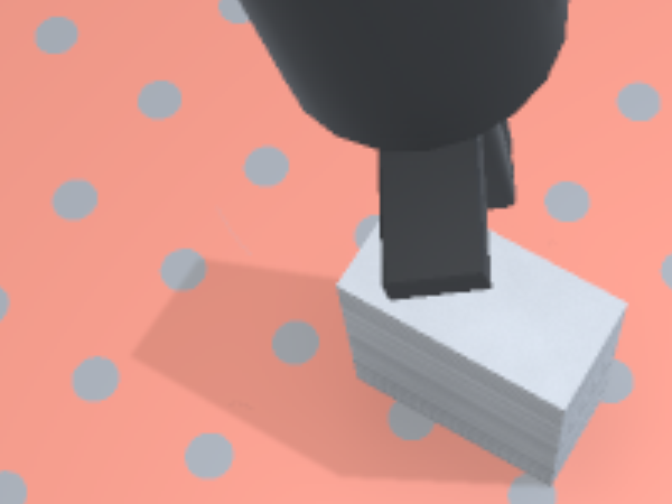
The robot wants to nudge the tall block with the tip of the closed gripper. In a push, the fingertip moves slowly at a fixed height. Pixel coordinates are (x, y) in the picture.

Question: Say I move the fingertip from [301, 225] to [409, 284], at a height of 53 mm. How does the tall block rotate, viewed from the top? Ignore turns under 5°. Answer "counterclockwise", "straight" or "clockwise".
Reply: straight

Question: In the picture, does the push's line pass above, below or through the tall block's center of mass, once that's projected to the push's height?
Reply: Through it

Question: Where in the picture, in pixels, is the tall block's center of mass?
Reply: [481, 344]

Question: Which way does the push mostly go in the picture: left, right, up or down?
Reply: right
